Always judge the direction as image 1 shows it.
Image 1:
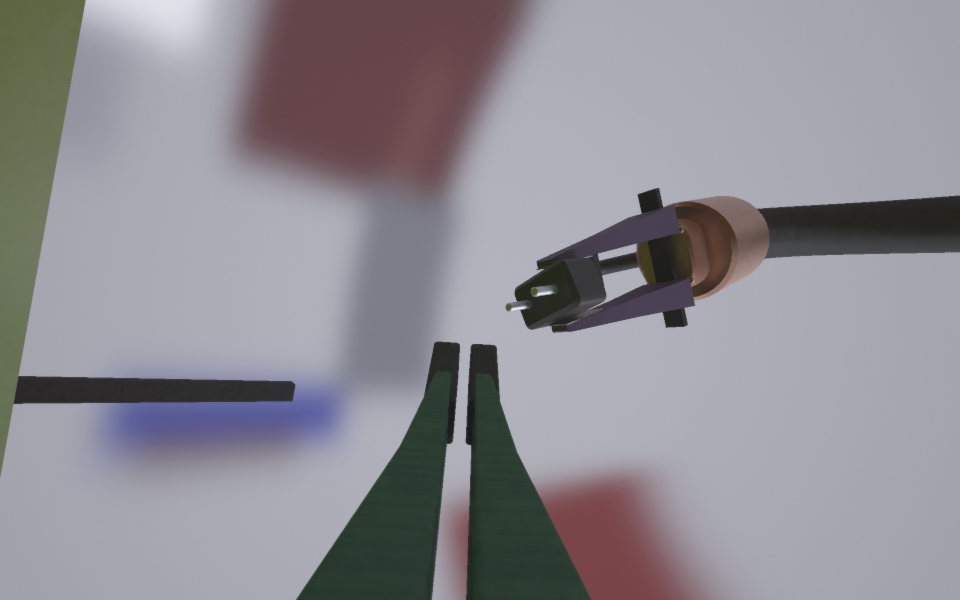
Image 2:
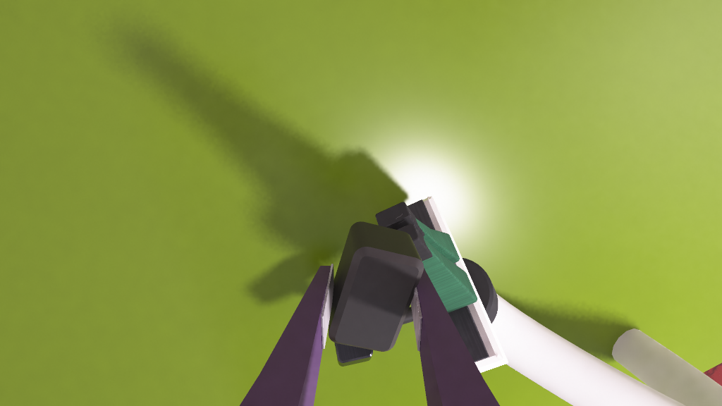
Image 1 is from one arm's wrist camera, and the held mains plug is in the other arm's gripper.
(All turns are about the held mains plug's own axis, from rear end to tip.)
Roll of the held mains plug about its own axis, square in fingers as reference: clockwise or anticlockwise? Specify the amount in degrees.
17° anticlockwise
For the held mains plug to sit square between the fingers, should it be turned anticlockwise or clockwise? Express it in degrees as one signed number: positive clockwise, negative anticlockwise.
+17
